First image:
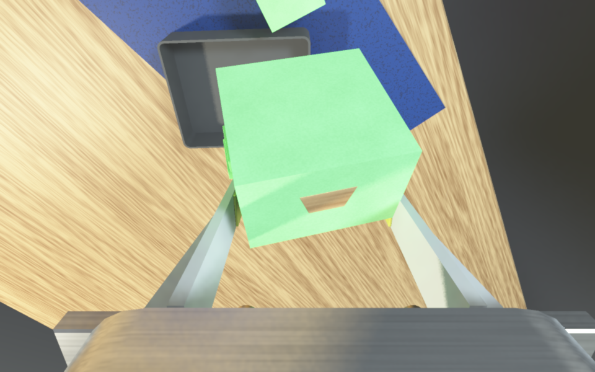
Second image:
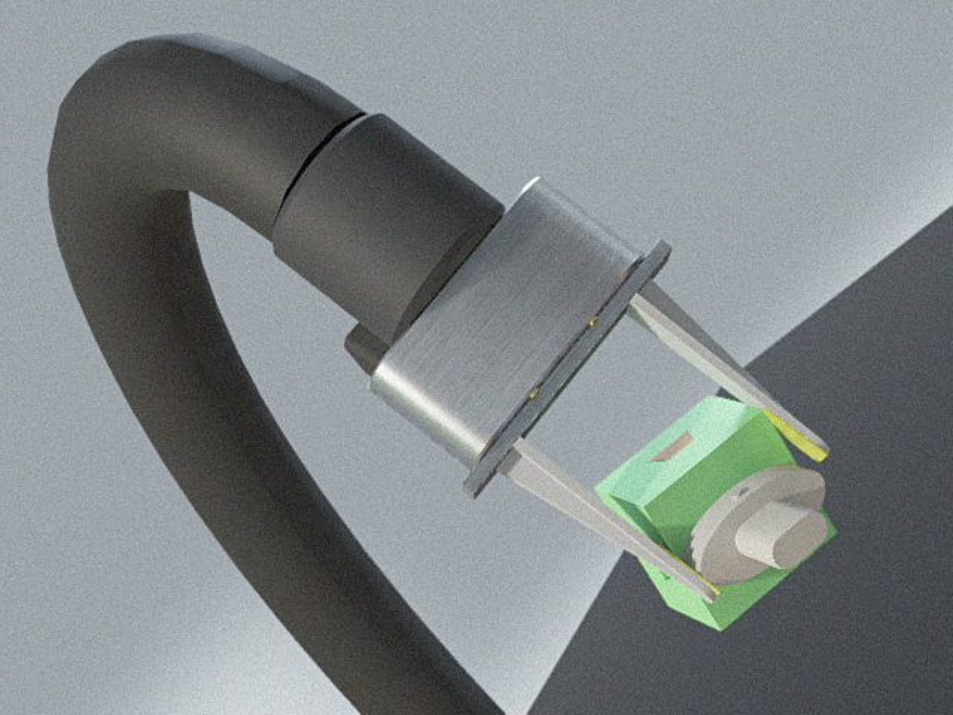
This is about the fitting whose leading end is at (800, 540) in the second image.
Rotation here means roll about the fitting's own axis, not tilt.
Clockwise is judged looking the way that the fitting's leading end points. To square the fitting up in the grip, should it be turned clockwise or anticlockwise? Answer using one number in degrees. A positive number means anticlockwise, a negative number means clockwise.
-14
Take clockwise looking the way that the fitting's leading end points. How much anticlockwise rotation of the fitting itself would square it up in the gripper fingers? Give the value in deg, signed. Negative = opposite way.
-14
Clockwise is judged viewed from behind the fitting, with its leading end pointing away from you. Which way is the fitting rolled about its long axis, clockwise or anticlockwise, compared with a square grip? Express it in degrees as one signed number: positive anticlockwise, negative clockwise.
14
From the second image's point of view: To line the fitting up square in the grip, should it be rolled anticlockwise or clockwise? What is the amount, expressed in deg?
14 deg anticlockwise
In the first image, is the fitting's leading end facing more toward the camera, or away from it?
away
